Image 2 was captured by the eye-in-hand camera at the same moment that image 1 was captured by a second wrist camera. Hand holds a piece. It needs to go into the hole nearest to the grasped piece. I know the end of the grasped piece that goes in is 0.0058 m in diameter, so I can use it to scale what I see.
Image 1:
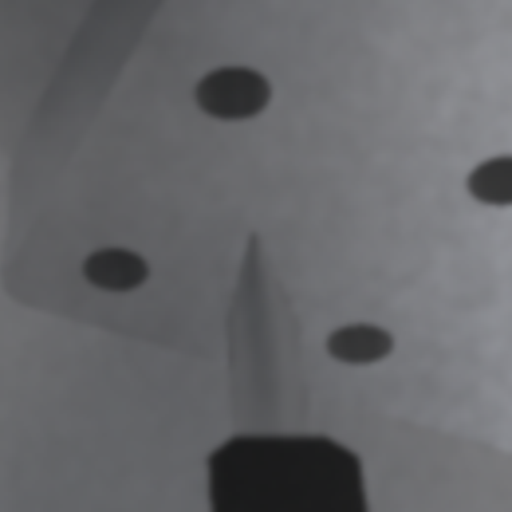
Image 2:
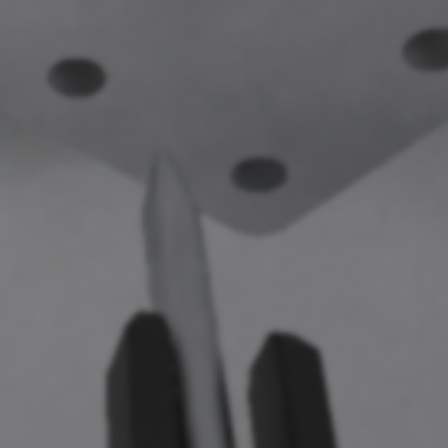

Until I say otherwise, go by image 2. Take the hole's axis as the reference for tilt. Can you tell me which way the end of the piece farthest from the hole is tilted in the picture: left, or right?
Right
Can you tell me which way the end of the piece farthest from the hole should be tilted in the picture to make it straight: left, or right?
Left
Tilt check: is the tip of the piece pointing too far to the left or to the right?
left
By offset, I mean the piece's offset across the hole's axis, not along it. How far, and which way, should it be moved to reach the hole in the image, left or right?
9 mm left
